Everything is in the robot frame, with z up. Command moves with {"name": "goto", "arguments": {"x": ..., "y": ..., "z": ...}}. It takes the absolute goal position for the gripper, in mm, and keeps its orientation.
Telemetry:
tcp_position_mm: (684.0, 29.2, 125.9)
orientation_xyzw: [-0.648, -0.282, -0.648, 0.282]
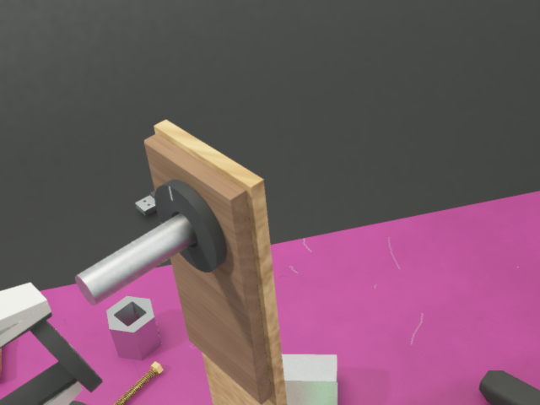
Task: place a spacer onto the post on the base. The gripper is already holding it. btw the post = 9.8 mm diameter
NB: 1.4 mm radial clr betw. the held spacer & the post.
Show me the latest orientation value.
[-0.648, -0.282, -0.648, 0.282]

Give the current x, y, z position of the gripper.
(684.0, 29.2, 125.9)

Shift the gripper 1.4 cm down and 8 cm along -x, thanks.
{"name": "goto", "arguments": {"x": 604.0, "y": 29.2, "z": 111.9}}
